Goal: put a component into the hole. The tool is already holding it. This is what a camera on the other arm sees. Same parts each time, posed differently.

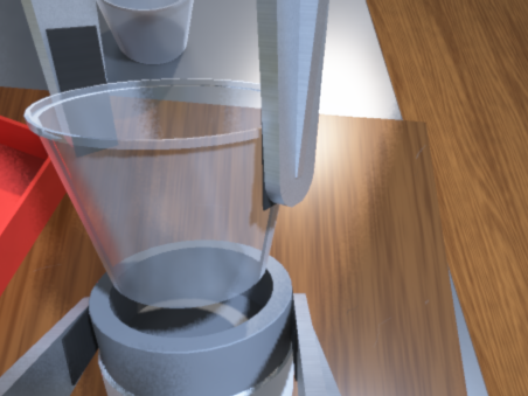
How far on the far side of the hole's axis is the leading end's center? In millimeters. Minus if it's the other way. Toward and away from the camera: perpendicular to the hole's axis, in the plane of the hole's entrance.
0.0
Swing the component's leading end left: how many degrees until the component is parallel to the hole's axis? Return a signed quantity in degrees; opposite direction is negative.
0
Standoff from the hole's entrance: 9.9 mm

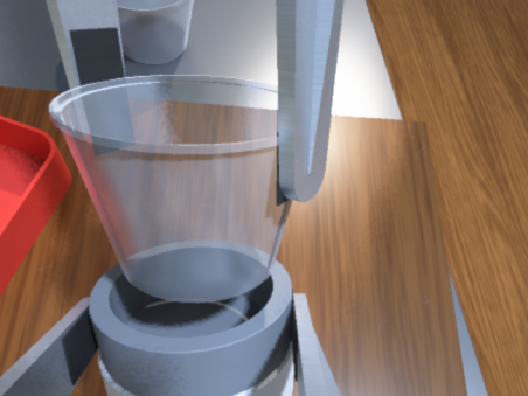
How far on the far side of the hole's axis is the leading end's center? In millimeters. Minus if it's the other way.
4.3
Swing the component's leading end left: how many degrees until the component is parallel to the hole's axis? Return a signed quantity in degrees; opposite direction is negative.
-2
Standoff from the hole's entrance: 9.3 mm

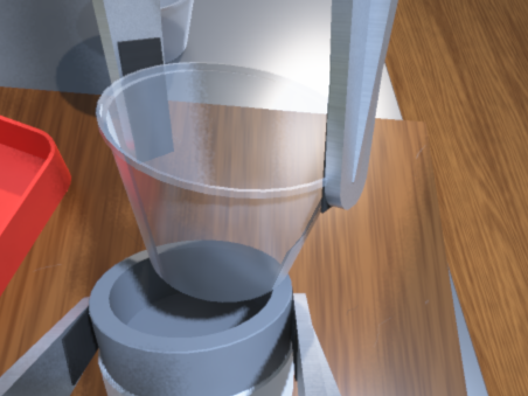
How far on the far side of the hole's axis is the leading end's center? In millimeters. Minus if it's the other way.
12.7
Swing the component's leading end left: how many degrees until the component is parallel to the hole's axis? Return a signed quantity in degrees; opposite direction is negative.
-6
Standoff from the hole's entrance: 7.5 mm

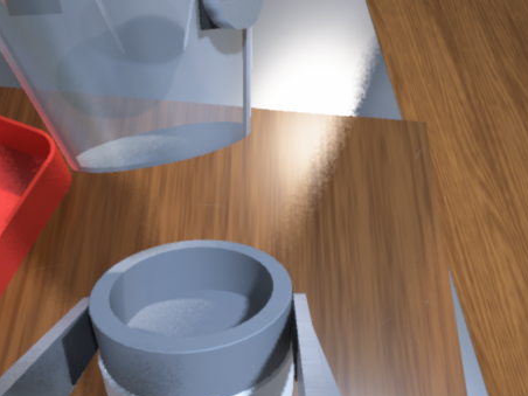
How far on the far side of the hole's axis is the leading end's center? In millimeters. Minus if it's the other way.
1.2
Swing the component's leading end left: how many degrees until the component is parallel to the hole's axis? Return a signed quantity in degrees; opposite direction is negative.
8
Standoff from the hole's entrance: 51.8 mm

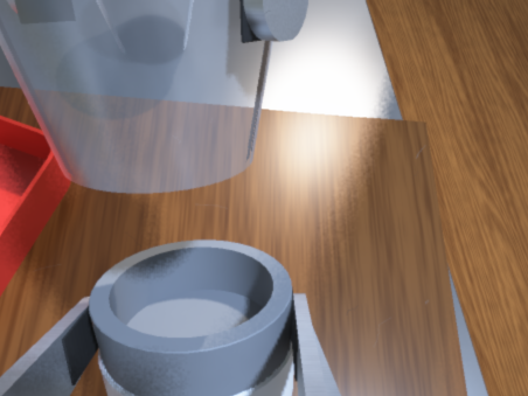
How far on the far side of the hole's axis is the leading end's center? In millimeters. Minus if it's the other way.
-5.6
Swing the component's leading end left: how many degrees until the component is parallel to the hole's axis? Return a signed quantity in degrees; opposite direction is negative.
0
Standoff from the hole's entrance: 50.0 mm
